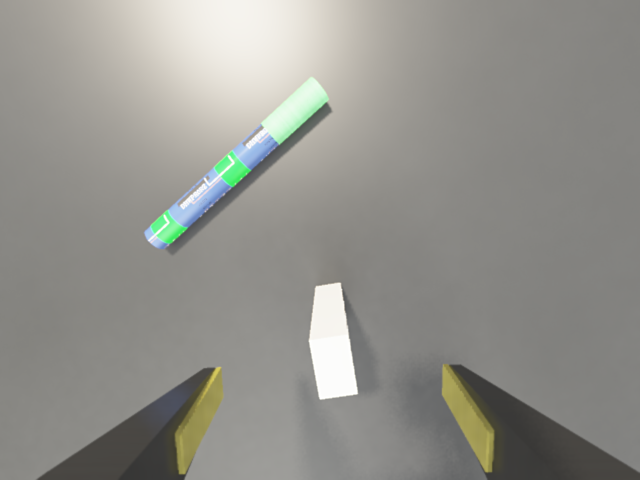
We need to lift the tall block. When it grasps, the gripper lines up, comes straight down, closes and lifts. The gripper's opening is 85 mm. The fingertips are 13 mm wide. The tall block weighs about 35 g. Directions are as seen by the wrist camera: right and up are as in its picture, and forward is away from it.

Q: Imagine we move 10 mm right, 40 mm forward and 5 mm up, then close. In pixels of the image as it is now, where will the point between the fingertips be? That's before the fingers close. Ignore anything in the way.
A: (349, 339)

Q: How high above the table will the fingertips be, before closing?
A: 61 mm

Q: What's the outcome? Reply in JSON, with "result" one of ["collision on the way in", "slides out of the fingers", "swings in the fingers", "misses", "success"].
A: {"result": "success"}

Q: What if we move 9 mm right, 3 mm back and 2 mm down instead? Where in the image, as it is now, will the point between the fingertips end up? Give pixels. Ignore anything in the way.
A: (355, 390)

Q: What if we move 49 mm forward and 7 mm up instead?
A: (328, 329)
